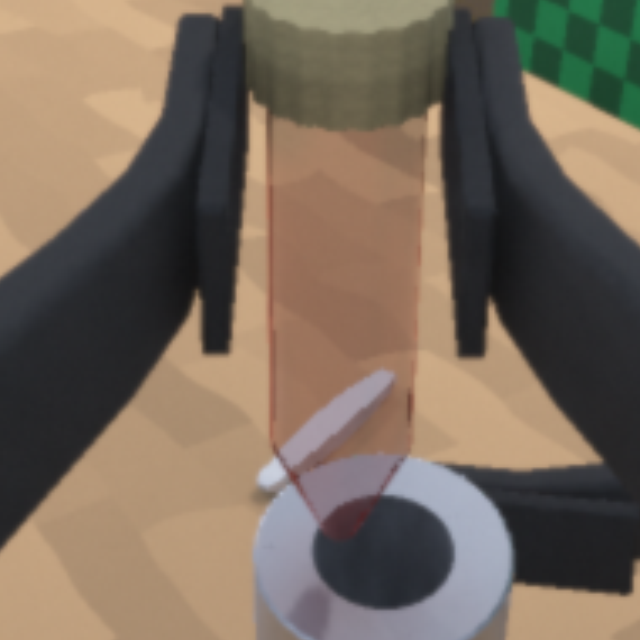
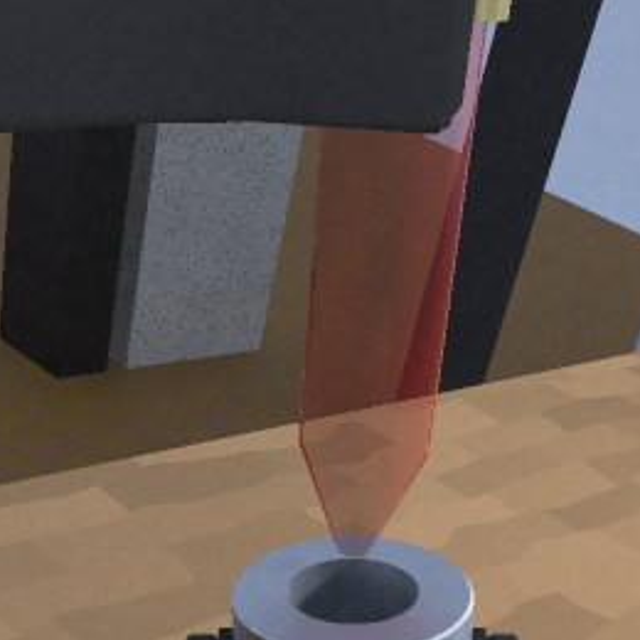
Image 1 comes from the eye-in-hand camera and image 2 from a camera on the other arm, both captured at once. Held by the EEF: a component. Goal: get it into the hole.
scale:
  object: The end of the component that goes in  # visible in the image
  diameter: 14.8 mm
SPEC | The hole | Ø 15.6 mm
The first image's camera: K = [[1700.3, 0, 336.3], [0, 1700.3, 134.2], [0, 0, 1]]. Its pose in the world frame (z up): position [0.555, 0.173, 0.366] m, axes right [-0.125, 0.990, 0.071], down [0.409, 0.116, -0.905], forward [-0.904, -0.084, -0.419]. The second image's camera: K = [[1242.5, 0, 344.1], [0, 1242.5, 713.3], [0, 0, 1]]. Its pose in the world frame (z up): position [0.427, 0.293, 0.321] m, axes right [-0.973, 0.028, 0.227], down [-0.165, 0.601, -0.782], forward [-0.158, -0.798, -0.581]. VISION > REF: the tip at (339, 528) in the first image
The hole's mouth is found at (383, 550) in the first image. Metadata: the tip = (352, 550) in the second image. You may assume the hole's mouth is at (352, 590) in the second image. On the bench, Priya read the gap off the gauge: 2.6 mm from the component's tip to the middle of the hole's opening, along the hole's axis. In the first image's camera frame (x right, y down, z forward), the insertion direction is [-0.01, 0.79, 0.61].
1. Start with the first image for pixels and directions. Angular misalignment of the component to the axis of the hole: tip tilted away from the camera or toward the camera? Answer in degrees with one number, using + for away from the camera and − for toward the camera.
-5.2

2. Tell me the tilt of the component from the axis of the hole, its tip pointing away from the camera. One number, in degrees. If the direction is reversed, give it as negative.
-5.2

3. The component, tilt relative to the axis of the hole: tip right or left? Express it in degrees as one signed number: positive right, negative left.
0.0

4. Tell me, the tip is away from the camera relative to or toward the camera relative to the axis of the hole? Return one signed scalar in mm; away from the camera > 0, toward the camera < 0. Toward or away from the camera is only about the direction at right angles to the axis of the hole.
0.7

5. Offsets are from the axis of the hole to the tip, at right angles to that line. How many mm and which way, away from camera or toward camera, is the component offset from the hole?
0.7 mm away from the camera.

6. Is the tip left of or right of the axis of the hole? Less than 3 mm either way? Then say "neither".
left

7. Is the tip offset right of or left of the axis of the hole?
left
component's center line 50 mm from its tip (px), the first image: (346, 138)
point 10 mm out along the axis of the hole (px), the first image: (385, 489)
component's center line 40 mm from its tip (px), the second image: (390, 194)
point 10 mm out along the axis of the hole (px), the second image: (352, 511)
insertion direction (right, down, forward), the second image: [0.00, 0.82, 0.58]
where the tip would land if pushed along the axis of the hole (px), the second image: (352, 570)
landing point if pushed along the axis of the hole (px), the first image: (339, 543)
